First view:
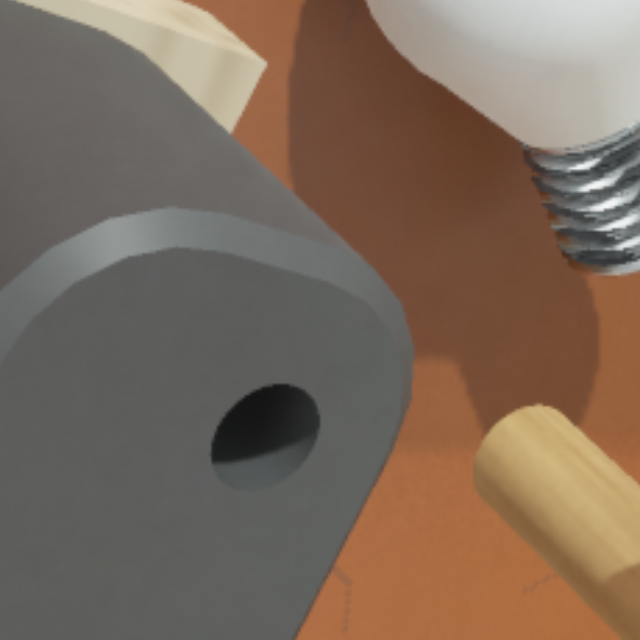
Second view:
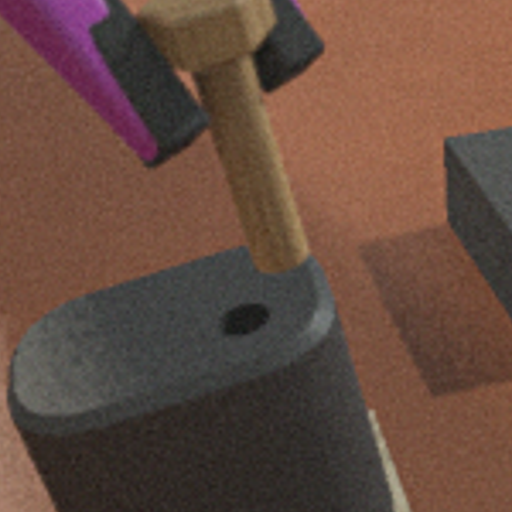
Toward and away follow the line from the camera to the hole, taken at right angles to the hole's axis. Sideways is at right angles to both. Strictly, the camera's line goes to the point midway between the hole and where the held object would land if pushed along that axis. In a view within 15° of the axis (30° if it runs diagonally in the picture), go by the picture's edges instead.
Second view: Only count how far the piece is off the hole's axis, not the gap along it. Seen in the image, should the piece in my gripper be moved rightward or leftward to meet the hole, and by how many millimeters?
Leftward, 6.8 mm
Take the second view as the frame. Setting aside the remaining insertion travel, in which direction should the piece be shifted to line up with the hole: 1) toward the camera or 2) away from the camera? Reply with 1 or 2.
2
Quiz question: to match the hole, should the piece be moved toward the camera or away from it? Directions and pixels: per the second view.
Away from it
